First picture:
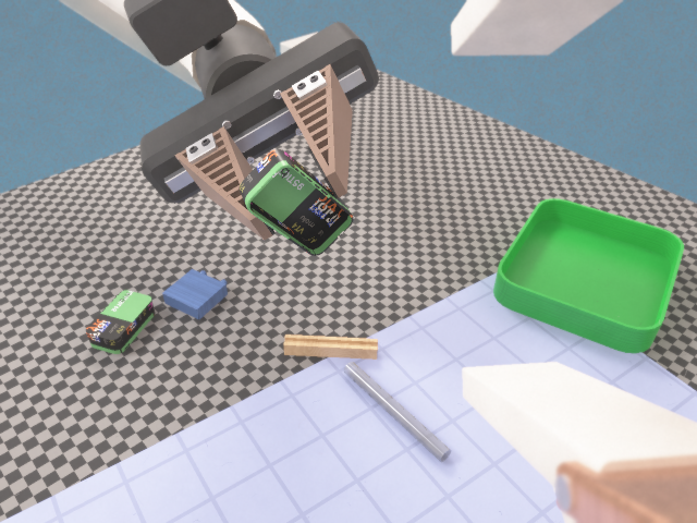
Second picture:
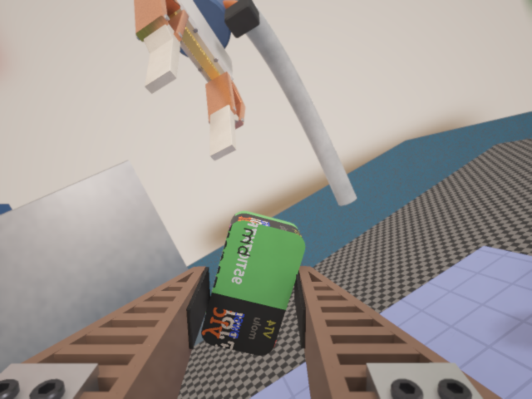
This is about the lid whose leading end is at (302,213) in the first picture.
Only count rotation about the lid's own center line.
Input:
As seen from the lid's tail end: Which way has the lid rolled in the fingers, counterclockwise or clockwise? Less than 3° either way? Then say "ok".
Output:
clockwise

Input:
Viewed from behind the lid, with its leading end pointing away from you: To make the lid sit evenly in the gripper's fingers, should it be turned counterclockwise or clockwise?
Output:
counterclockwise

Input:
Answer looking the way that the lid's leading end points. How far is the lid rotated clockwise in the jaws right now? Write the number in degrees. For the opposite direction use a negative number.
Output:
+16.4
